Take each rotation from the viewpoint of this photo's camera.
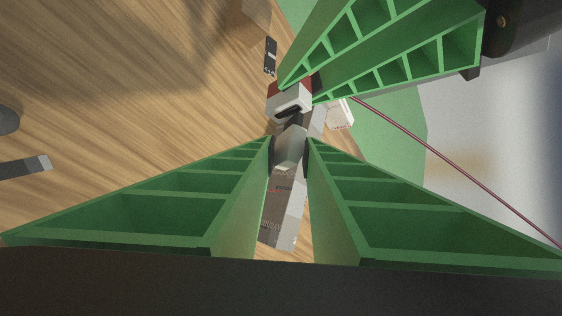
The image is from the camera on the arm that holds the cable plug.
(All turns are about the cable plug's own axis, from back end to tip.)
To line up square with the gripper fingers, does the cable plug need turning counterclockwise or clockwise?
counterclockwise
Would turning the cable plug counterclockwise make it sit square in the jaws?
yes
